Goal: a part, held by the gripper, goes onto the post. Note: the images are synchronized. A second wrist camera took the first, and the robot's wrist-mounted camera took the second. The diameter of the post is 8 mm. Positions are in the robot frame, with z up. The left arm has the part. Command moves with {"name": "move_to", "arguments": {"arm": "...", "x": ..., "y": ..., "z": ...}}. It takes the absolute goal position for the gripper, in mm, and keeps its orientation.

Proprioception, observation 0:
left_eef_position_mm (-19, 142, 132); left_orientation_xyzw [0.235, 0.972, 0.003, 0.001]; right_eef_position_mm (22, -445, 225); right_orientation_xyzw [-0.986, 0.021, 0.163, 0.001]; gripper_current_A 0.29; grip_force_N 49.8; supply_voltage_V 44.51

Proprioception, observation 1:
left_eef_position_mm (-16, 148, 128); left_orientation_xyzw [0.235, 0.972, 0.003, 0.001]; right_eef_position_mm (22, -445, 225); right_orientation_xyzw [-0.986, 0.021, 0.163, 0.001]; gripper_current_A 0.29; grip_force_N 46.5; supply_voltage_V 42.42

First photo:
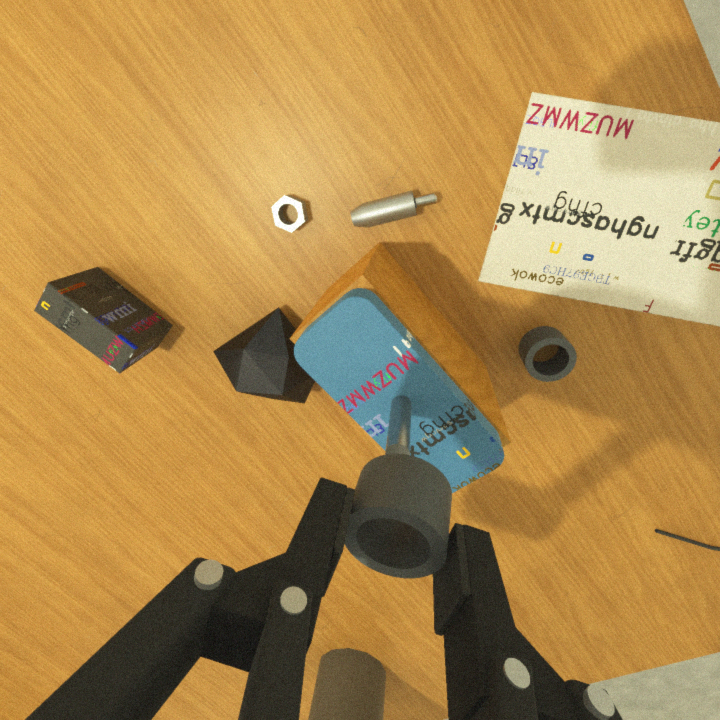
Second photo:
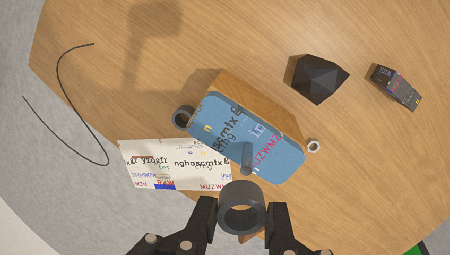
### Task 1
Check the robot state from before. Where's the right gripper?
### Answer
(22, -445, 225)
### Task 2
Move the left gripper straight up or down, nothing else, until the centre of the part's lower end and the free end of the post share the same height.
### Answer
{"name": "move_to", "arguments": {"arm": "left", "x": -16, "y": 148, "z": 108}}
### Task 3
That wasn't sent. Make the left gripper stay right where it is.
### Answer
{"name": "move_to", "arguments": {"arm": "left", "x": -16, "y": 148, "z": 128}}
